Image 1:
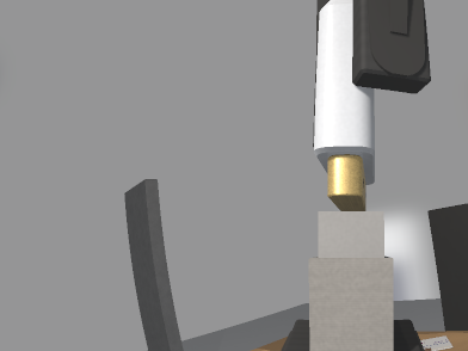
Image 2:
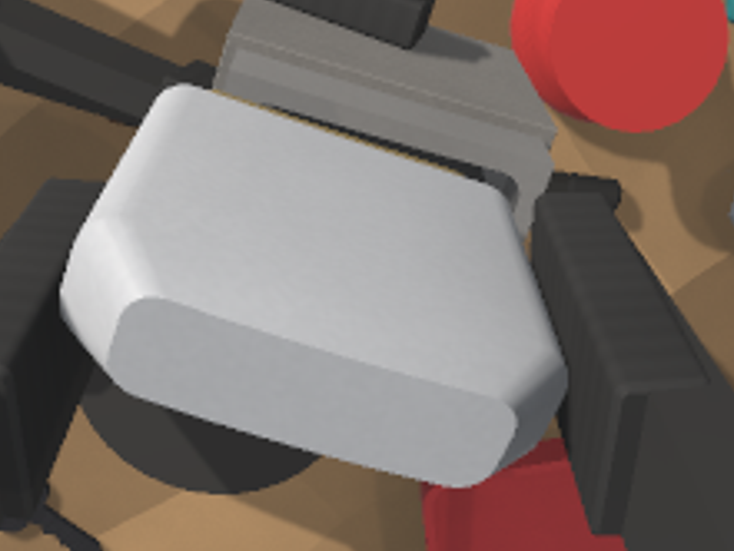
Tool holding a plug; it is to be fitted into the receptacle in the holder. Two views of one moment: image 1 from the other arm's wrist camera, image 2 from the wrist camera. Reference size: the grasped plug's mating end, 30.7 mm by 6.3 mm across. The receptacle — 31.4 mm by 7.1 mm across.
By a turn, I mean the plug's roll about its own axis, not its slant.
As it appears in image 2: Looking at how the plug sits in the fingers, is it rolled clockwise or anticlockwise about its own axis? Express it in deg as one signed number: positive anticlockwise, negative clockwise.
-19
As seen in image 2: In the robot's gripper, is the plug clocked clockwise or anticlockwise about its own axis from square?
clockwise
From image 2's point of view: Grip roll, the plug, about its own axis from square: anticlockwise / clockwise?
clockwise
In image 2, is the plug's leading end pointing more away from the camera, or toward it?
away
